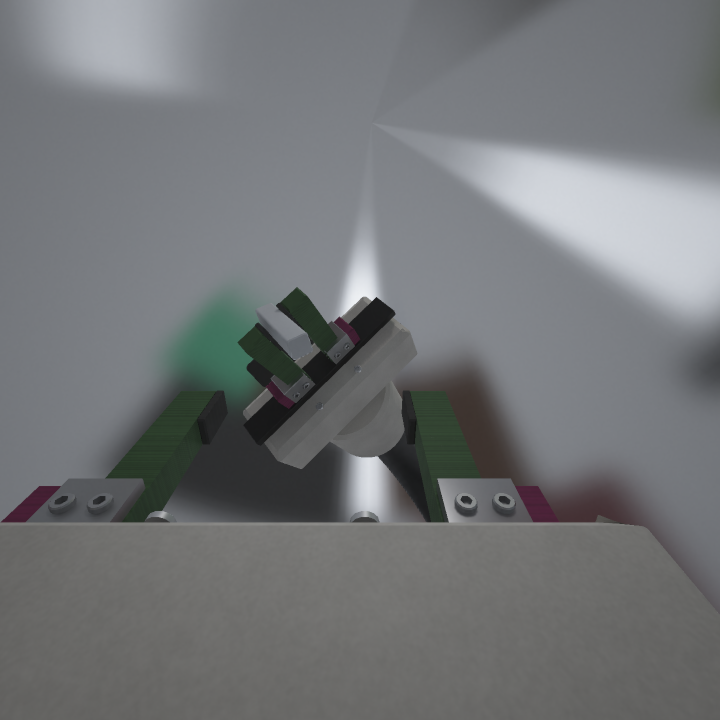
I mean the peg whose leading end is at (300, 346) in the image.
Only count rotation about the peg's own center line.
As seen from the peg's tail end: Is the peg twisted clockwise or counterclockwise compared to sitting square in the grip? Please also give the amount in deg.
21° counterclockwise
